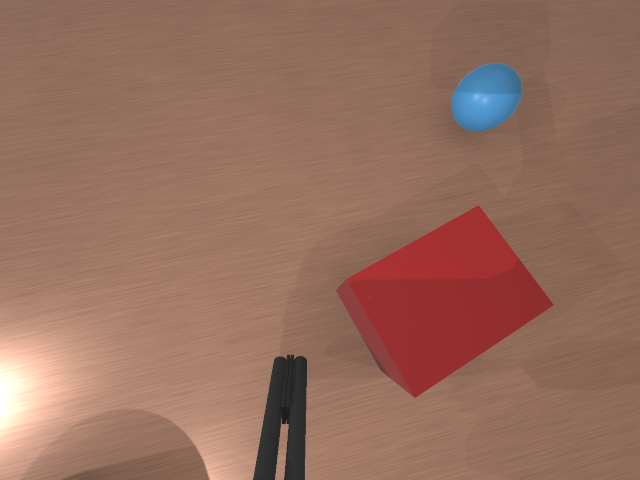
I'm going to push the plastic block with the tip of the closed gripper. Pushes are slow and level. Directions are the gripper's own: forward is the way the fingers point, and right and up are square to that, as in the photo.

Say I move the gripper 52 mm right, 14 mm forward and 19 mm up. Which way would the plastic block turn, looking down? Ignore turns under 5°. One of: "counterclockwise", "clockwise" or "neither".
neither

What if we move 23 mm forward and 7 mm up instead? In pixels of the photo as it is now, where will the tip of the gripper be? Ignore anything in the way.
(293, 317)

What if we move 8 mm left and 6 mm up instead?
(271, 352)

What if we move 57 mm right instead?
(415, 360)
